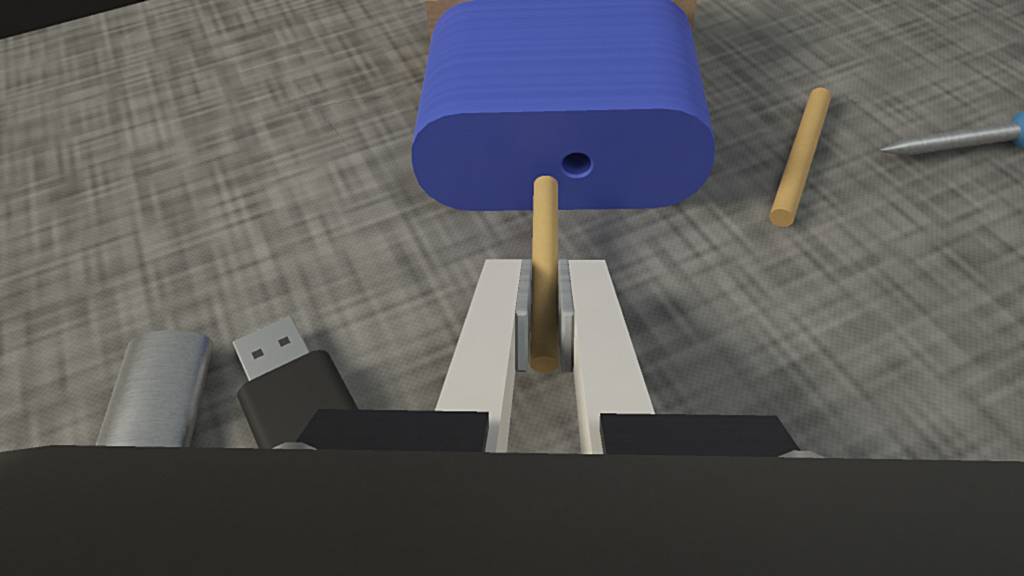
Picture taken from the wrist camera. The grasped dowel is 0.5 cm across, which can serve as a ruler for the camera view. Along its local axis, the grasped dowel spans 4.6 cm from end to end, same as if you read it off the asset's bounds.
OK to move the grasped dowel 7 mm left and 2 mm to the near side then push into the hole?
Not yet. That move goes the wrong way. Shift the grasped dowel 7 mm right and 2 mm to the near side. Then push it straight in.
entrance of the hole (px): (576, 165)
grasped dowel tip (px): (545, 184)
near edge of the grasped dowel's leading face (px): (545, 175)
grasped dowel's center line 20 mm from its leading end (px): (545, 254)
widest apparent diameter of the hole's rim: 29 px
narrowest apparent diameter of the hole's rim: 22 px
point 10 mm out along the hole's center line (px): (577, 197)
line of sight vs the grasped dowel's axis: 42 degrees
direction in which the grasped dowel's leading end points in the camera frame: [0.04, -0.76, 0.65]
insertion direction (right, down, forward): [0.04, -0.76, 0.65]
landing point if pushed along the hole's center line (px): (546, 172)
